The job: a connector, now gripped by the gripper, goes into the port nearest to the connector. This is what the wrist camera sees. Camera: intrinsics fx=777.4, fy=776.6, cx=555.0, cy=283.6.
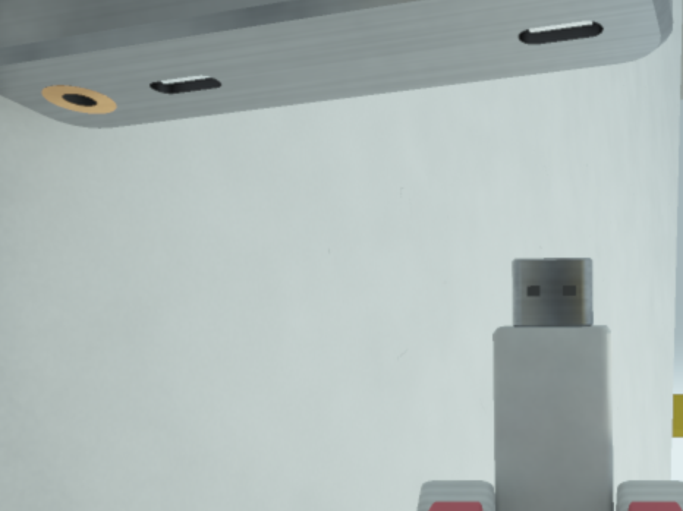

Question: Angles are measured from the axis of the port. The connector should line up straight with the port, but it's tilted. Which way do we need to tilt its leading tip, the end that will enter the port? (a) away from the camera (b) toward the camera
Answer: a

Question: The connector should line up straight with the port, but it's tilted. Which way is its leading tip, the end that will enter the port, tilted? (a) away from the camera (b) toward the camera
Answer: b

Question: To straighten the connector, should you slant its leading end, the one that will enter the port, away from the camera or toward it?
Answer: away

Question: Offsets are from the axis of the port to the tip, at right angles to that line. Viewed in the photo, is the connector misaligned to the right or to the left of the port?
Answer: Left

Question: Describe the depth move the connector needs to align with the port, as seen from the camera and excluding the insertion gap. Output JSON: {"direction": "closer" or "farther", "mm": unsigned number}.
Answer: {"direction": "closer", "mm": 3.8}

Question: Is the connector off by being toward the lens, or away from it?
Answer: Away from the lens, 3.8 mm.
